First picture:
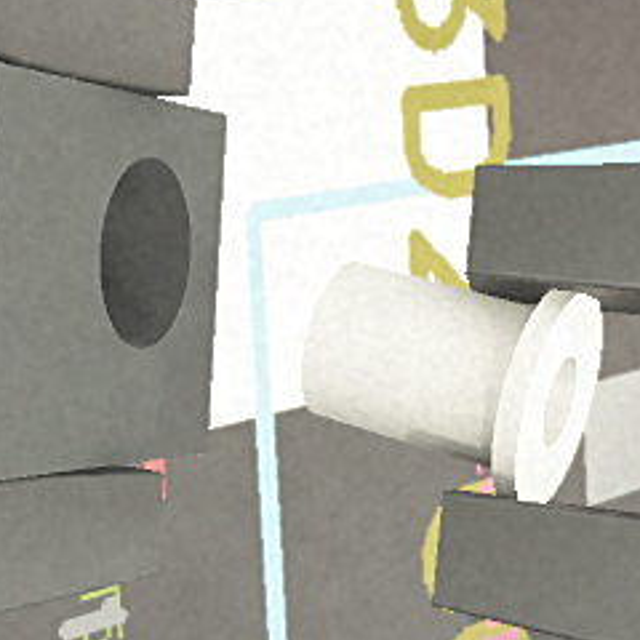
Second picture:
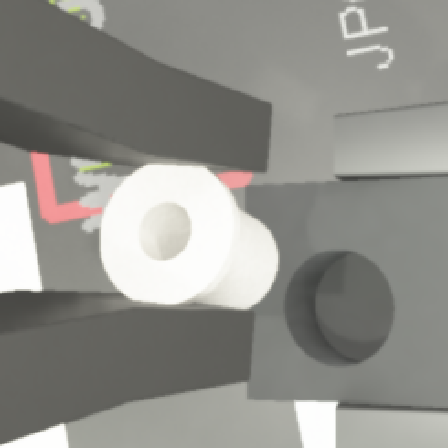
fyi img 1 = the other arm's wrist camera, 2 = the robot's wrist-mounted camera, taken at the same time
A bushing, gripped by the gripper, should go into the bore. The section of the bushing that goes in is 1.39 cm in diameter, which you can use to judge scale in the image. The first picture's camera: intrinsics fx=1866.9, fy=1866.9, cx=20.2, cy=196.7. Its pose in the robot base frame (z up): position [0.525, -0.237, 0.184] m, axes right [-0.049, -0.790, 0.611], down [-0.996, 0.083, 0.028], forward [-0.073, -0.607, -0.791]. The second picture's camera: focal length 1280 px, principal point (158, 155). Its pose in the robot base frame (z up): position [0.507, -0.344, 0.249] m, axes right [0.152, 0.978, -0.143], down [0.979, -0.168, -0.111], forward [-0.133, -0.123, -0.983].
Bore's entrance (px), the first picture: (147, 252)
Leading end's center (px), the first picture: (337, 337)
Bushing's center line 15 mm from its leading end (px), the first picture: (500, 384)
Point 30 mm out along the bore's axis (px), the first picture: (483, 272)
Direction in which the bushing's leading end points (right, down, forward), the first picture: [-0.82, -0.22, 0.54]
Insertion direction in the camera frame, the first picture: [-0.85, -0.04, 0.53]
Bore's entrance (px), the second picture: (338, 307)
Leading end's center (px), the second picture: (231, 262)
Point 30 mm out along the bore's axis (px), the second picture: (252, 312)
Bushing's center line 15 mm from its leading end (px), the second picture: (183, 240)
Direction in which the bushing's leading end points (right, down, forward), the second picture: [0.46, 0.27, 0.85]
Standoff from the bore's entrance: 13.9 mm
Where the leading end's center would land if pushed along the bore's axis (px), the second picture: (271, 263)
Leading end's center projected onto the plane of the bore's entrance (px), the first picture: (196, 326)
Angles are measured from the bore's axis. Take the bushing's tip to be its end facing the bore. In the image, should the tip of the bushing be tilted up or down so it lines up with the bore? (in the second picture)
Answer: up
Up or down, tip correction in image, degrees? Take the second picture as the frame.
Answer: Up 10.6°
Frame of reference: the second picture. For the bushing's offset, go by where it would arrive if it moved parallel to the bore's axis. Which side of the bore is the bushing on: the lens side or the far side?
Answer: the far side
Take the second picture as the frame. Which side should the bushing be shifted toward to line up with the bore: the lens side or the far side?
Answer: the lens side
